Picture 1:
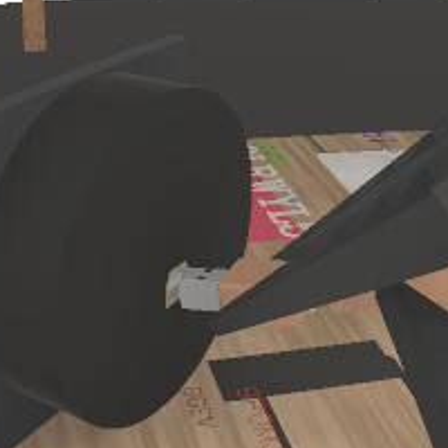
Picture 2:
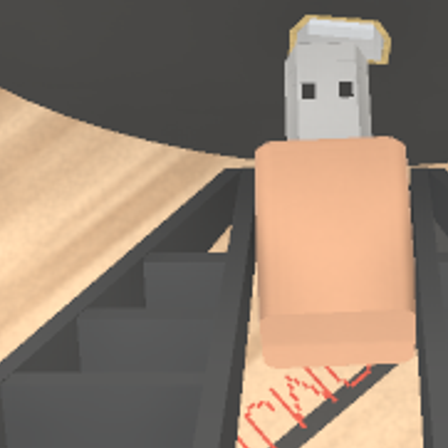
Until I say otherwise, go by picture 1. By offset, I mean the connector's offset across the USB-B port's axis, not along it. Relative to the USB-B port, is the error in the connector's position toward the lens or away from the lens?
Toward the lens

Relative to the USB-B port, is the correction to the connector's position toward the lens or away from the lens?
Away from the lens

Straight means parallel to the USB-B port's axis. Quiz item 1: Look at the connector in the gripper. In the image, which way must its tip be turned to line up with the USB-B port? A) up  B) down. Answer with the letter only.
A

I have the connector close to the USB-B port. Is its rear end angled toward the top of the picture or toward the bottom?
Top
